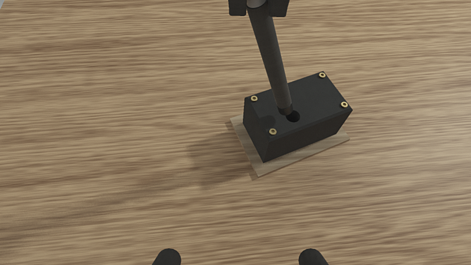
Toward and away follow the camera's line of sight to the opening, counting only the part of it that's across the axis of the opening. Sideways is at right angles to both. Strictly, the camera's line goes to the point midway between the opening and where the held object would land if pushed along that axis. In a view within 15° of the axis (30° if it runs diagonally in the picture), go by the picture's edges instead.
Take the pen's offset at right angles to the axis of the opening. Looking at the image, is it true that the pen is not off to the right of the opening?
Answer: Yes
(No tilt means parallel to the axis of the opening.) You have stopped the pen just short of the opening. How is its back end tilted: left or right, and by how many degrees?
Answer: Left, 17.2°
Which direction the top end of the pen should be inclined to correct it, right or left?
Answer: It should be inclined to the right.
